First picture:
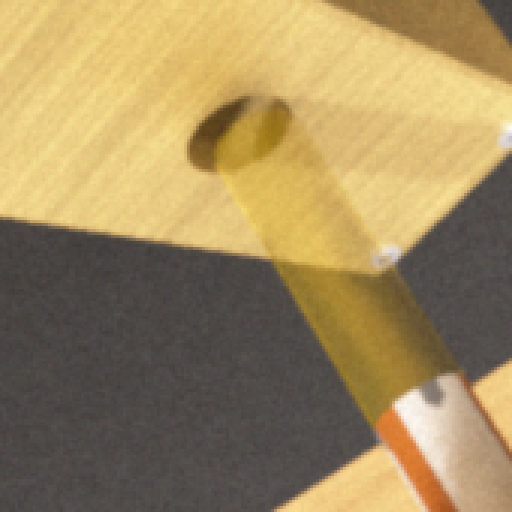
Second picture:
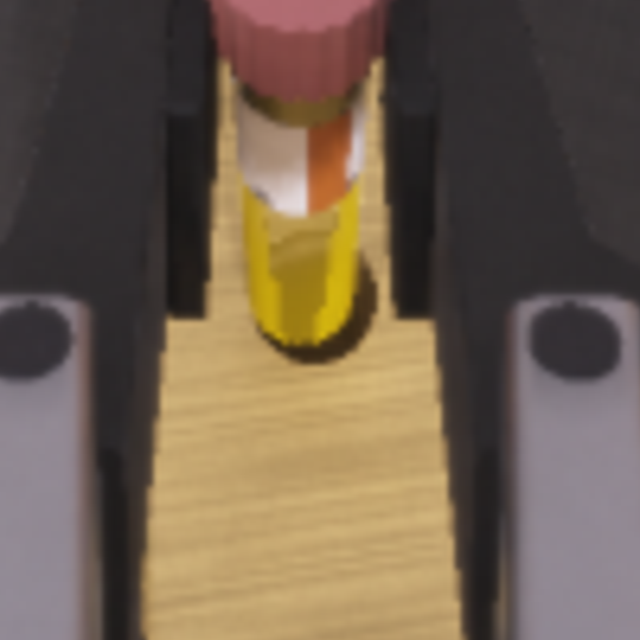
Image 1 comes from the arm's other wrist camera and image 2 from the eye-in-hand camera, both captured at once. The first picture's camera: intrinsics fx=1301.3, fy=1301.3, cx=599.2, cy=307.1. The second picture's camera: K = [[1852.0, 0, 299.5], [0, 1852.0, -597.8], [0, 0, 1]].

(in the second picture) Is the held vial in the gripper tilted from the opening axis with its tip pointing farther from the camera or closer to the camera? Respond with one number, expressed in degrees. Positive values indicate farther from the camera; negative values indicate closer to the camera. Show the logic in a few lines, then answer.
Tip at (300, 289)
50 mm back along its center line: (300, 72)
If it were straight, that would be at (300, 72)
The difference has a component of 0.0 px farther from the camera
At about 13.6 px/mm, that's 0.0 / 13.6 = 0.0 mm
Its tail end leans asin(0.0 / 50) = 0° that way
Answer: 0
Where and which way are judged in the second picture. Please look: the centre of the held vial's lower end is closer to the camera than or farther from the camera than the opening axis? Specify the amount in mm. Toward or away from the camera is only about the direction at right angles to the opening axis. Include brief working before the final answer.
The second picture: tip at (300, 289), opening at (313, 295)
The first picture: tip at (255, 139), opening at (239, 134)
Let g be the gap along the axis, d the offset away from the second picture's camera, and s the offset to the right in the second picture
s ≈ -1.2 mm
In the second picture it looks 0.5 mm out along the axis: 0.28 g + 0.96 d + 0.01 s = 0.5
In the first picture it looks 1.2 mm out along the axis: 0.83 g + 0.52 d + 0.19 s = 1.2
Solving: g = 1.7 mm, d = 0.0 mm
Answer: 0.0 mm
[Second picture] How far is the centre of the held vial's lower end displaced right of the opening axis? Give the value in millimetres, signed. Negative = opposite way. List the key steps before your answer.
Tip at (300, 289), opening at (313, 295)
Gap along the axis ≈ 1.7 mm
Pushed straight in, it lands at (300, 295)
Its miss has a component of 13.2 px left
Scale that way ≈ 10.74 px/mm
Offset = 13.2 / 10.74 = 1.2 mm
Answer: -1.2
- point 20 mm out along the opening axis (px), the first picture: (329, 280)
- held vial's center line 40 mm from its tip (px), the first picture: (447, 447)
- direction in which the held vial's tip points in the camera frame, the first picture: [-0.54, -0.77, 0.33]
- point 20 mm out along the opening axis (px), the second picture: (315, 222)
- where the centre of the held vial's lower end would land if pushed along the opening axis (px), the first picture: (248, 127)
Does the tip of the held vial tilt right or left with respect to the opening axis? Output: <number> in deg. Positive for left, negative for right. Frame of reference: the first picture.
0
